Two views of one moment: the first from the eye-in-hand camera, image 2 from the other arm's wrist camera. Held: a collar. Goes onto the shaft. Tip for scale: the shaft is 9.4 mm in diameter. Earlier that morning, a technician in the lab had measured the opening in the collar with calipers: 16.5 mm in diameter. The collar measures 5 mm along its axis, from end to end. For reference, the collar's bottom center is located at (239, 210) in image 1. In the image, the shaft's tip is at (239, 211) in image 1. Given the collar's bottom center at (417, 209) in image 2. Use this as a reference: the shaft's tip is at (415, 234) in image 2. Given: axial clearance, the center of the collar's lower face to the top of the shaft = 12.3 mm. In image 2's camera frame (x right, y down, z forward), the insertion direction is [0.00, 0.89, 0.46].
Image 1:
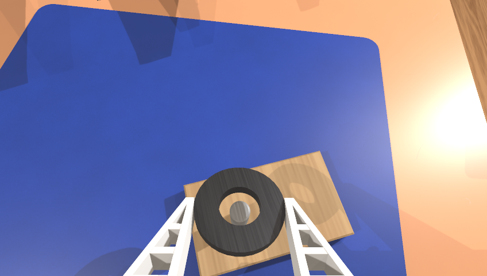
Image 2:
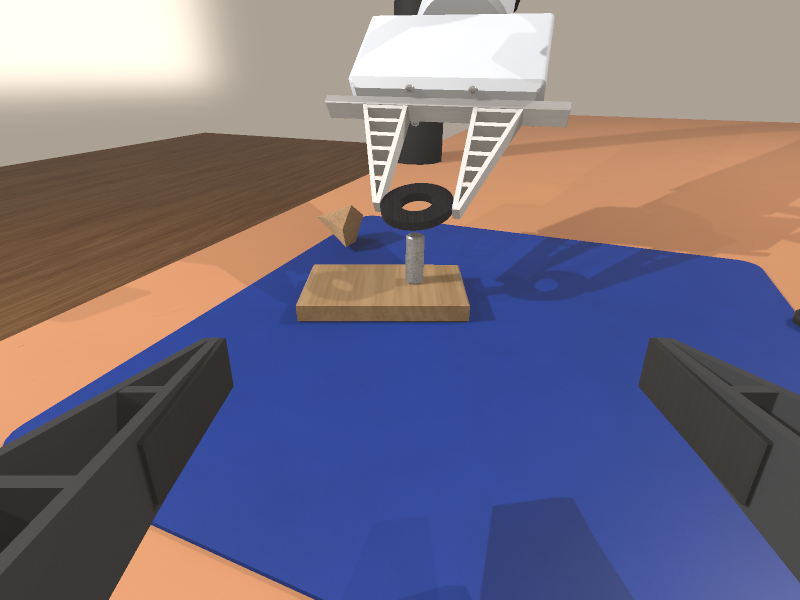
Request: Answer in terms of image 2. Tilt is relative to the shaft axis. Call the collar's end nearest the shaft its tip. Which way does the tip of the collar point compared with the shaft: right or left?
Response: Right

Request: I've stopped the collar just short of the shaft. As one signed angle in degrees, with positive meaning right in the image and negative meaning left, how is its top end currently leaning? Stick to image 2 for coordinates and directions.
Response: -5.4°

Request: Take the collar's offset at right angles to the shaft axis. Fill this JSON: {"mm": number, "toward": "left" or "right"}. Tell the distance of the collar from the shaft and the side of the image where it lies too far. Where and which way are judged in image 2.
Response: {"mm": 0.8, "toward": "right"}

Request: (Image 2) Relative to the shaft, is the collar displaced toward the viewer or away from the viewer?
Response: Away from the viewer

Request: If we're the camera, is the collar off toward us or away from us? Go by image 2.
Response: away from us

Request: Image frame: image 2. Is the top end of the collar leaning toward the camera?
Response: Yes

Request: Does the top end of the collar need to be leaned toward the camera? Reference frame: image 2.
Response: No

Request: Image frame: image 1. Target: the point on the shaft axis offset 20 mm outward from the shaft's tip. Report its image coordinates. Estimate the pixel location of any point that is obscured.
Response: (240, 202)

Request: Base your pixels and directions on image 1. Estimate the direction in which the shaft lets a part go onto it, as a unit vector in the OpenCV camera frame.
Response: [-0.02, 0.41, 0.91]

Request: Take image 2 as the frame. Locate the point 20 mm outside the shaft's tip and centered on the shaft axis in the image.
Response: (415, 195)

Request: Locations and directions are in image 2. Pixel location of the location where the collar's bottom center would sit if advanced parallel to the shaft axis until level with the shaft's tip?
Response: (416, 233)

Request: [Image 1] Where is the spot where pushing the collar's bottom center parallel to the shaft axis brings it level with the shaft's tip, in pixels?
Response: (239, 215)

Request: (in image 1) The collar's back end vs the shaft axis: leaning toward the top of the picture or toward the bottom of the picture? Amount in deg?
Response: 17.2° up

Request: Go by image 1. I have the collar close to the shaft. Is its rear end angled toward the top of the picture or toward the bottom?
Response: Top
